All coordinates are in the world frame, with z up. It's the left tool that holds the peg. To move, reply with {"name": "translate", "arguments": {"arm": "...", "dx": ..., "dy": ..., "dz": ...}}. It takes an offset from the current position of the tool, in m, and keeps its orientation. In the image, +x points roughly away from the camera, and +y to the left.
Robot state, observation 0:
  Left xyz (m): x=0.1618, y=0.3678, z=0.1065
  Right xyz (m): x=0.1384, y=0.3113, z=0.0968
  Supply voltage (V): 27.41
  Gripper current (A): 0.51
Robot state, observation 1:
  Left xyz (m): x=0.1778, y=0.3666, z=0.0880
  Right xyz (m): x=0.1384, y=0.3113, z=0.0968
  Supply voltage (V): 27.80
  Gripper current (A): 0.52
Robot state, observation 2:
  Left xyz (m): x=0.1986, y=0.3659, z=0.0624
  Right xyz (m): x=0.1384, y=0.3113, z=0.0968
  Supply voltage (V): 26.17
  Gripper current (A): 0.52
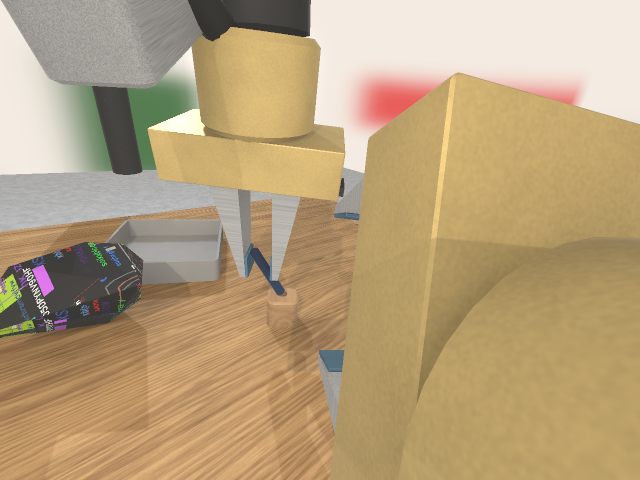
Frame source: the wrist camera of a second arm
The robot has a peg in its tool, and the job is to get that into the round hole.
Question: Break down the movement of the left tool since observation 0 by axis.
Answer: x=0.0368, y=-0.0019, z=-0.0441
